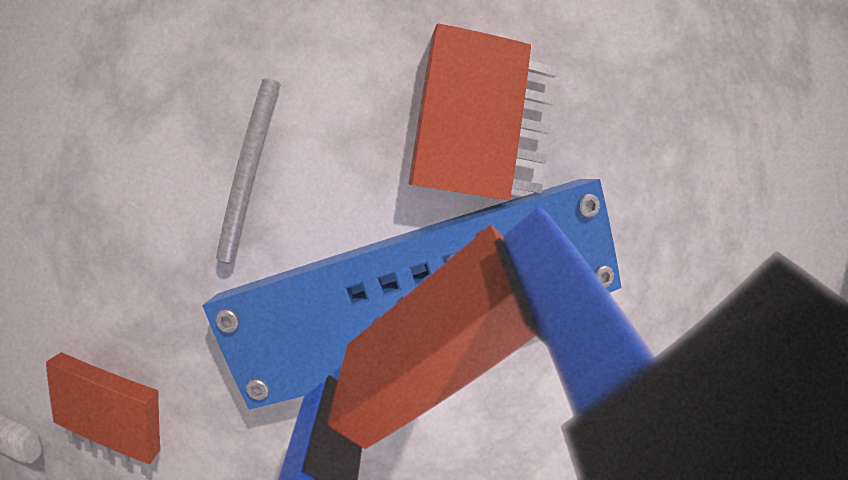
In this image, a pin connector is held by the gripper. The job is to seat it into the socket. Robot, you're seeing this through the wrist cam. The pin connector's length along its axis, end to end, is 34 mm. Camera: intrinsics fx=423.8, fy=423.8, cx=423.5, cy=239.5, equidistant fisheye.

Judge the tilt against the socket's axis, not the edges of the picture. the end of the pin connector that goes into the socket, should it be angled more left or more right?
left
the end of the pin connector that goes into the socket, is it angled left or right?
right
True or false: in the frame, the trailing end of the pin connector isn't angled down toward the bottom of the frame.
False
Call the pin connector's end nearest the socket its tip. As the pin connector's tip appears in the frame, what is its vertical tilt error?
Tip tilted up
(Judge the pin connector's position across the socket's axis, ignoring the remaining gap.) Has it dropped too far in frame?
Yes
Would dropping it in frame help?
No
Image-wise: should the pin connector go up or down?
Up
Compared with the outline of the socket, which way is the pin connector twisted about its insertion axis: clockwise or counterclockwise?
It's twisted counterclockwise.
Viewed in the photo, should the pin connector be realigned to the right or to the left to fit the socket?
Left
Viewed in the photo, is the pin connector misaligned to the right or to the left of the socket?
Right
